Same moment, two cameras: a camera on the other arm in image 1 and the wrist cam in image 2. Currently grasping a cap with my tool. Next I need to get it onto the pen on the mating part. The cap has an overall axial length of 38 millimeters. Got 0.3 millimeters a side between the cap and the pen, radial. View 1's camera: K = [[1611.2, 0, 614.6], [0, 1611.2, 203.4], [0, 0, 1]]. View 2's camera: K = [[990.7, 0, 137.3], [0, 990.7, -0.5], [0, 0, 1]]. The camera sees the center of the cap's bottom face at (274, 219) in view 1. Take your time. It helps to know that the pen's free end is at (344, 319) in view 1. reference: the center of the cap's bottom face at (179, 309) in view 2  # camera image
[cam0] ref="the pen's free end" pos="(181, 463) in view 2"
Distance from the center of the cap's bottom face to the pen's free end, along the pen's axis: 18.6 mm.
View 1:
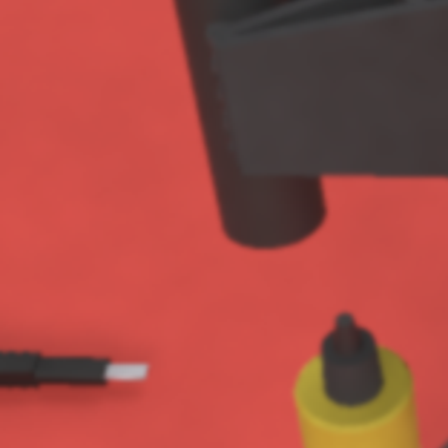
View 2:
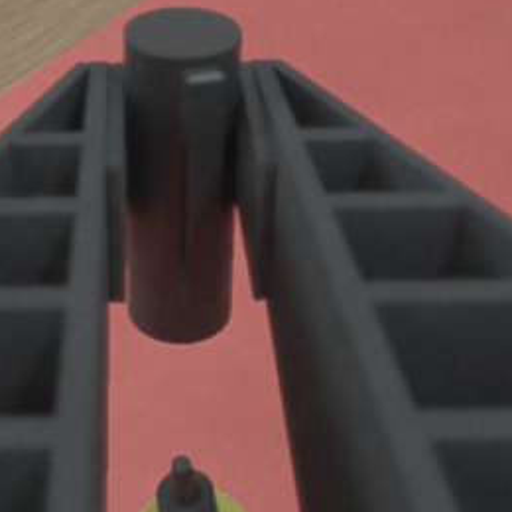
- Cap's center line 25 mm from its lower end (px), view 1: (241, 43)
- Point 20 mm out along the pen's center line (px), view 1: (328, 207)
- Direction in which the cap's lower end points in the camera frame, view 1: [0.02, 0.80, 0.60]
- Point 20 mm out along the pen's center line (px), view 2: (163, 338)
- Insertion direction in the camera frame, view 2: [0.12, 0.91, 0.40]
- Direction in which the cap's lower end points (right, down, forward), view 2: [0.01, 0.92, 0.40]
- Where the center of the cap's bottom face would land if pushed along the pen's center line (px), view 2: (194, 421)
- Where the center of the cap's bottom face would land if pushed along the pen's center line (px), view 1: (293, 322)

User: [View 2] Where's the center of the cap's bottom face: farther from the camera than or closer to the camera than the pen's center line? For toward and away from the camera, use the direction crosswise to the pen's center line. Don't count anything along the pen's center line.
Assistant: Farther

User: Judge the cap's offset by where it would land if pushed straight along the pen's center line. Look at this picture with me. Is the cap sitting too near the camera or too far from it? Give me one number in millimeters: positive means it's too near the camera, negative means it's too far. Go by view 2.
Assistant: -6 mm

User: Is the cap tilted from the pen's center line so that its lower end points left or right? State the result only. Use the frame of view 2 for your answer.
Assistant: Left

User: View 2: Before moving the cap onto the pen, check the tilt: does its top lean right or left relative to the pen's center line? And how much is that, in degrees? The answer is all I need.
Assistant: Right, 6°

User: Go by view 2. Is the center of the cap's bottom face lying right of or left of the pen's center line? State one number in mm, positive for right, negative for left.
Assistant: 2

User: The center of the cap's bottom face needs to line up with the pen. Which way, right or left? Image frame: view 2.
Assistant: Left
